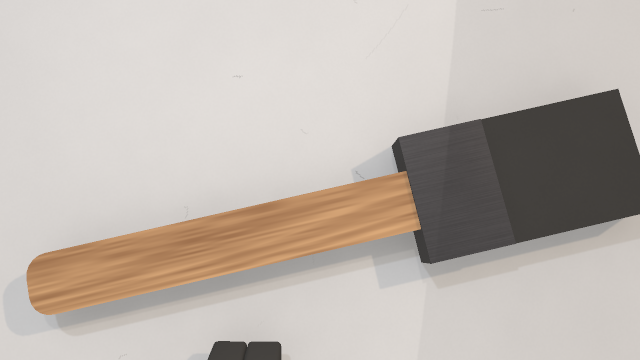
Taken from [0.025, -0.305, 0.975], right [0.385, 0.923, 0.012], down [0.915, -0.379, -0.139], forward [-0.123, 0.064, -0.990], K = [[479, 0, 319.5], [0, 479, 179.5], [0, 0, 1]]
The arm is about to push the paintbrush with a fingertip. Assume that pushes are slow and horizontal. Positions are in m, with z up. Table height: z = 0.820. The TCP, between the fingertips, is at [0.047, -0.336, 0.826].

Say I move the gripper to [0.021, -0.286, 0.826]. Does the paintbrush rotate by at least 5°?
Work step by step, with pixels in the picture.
The push goes from [247, 356] to [366, 211].
In the picture, it goes mostly up.
The center of mass is at [391, 205].
The push's line passes left of the center of mass.
Pushing up, left of the center of mass, turns it clockwise.
Answer: Yes.

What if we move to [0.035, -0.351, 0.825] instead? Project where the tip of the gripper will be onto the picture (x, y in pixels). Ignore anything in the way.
[186, 336]
